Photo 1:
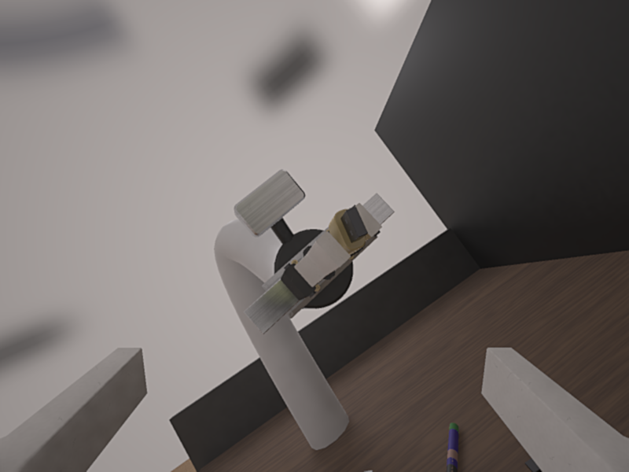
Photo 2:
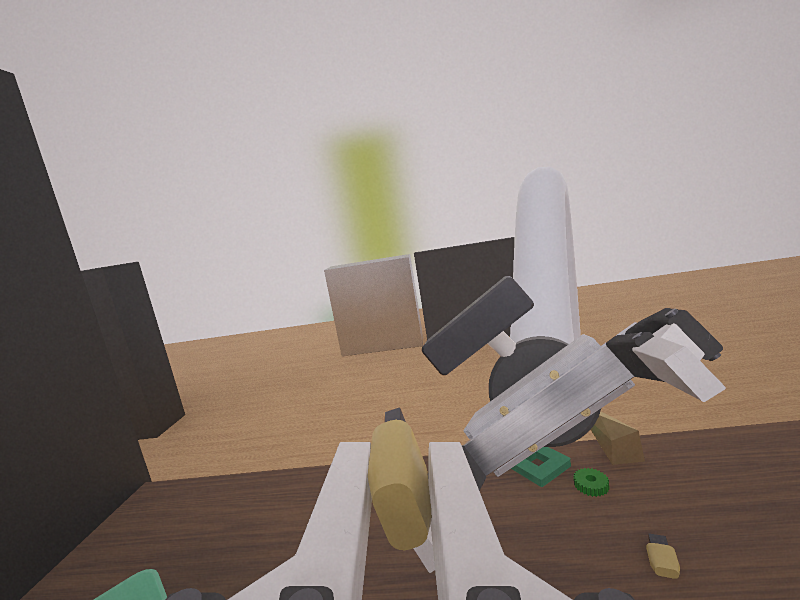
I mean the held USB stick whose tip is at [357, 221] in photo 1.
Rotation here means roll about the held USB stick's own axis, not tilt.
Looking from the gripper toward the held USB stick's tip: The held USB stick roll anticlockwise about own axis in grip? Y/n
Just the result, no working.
yes
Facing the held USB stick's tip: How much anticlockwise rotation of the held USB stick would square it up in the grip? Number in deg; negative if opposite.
20
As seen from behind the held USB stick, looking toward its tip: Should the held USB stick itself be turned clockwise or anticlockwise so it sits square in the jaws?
clockwise
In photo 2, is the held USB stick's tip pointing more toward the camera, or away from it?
away
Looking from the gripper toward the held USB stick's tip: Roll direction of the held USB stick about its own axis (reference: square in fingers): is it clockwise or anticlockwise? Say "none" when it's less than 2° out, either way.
anticlockwise
